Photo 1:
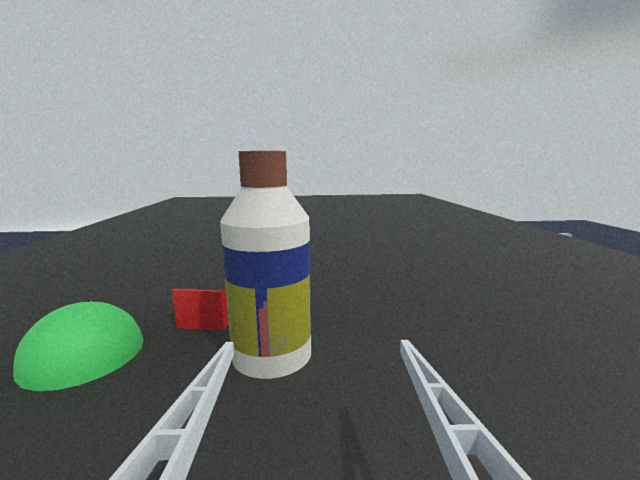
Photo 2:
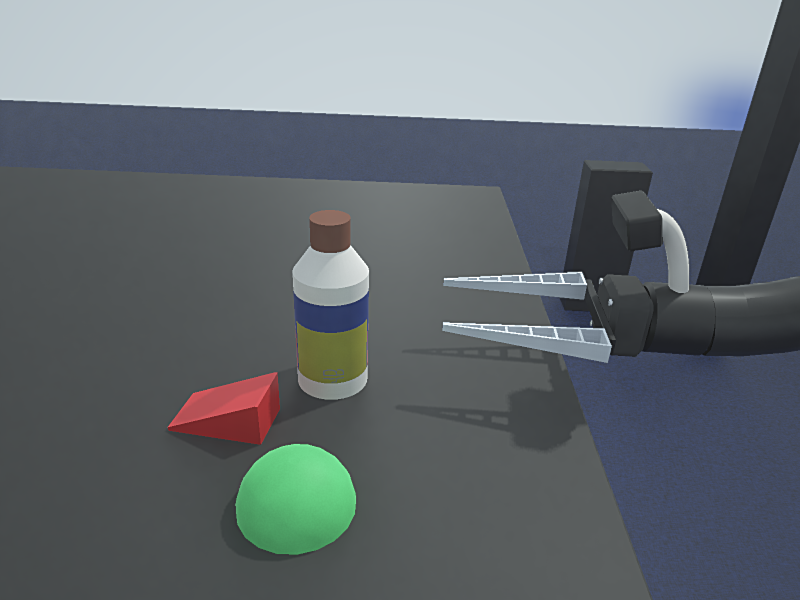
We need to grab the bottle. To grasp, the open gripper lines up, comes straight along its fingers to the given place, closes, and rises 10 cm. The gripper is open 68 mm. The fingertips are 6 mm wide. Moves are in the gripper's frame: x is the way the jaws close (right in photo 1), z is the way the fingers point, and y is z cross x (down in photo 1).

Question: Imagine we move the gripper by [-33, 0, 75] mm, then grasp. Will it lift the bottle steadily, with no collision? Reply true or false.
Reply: true

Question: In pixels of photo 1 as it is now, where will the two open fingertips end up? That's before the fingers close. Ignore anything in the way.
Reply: [210, 281] and [318, 280]

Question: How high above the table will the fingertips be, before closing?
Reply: 57 mm
